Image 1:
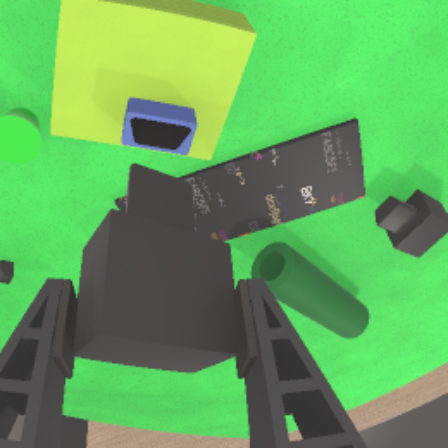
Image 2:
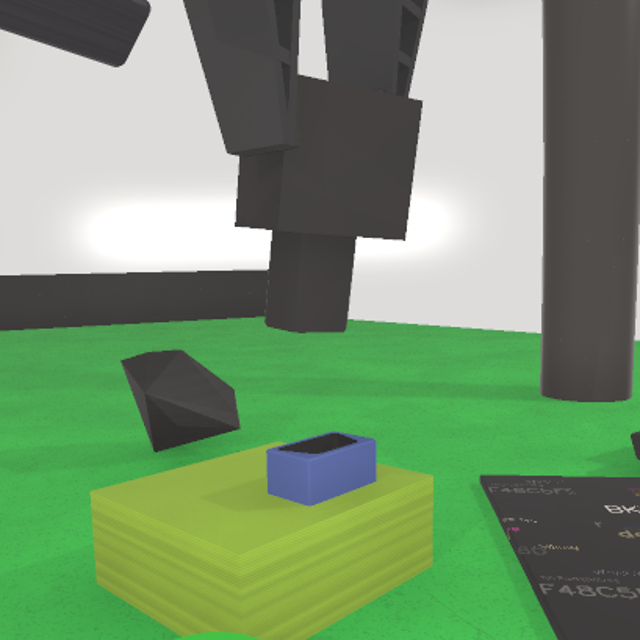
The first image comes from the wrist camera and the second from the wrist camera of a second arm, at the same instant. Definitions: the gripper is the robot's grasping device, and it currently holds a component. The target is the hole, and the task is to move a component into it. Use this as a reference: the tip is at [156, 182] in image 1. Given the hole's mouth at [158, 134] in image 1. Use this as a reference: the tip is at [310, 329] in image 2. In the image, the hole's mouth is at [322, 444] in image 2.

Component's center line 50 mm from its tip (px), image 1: [154, 338]
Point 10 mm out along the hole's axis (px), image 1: [158, 150]
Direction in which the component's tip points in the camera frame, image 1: [0.01, -0.80, 0.60]
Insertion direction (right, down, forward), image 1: [0.00, -0.70, 0.71]
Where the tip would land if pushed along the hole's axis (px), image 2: [313, 443]
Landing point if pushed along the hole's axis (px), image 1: [156, 130]
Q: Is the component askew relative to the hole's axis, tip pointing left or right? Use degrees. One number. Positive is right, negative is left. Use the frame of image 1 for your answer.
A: 1
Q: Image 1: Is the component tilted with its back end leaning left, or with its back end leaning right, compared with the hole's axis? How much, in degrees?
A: Left, 1 deg
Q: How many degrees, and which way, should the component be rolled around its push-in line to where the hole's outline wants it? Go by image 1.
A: 15° counterclockwise.
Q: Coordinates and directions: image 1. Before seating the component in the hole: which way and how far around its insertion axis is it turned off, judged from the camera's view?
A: clockwise 15°
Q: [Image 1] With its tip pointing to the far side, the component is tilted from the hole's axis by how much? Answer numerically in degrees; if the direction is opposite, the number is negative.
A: -8
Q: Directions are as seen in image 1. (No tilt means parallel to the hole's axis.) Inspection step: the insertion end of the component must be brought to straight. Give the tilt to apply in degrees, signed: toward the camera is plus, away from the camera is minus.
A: -8°
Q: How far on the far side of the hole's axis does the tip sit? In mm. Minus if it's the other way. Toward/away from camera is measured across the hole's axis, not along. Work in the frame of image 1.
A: -2
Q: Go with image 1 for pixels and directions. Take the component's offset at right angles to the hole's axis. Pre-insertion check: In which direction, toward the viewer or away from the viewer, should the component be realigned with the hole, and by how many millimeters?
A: Away from the viewer, 2 mm
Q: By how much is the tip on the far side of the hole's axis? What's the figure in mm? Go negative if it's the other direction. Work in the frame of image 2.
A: 0
